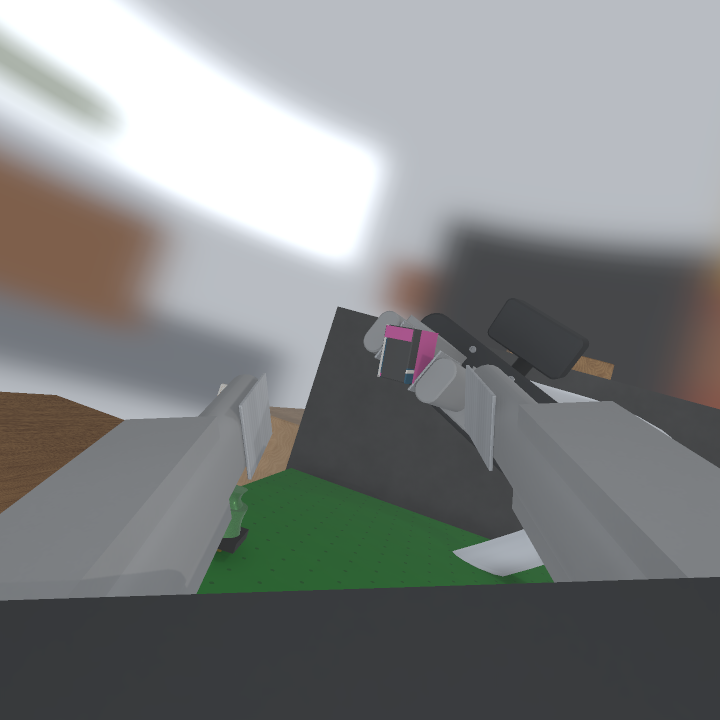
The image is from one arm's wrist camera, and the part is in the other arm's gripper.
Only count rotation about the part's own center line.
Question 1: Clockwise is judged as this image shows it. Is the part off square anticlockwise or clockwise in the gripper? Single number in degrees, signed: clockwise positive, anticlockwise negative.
-27

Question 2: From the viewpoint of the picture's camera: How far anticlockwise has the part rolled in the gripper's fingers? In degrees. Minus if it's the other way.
27

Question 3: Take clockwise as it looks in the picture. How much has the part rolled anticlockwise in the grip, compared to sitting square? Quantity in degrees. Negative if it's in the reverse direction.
27

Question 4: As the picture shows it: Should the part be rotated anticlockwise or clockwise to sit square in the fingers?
Clockwise
